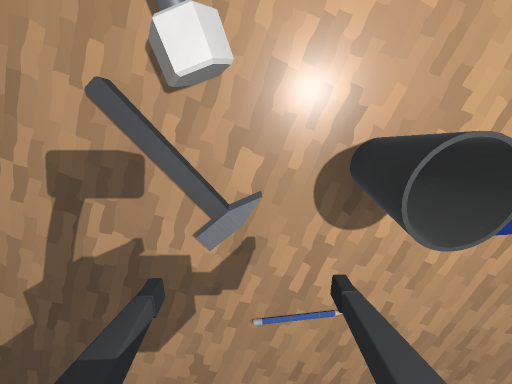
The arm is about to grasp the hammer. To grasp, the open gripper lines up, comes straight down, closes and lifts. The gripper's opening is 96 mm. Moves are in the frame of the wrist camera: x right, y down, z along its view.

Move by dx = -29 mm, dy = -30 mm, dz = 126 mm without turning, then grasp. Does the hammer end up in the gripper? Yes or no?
Yes
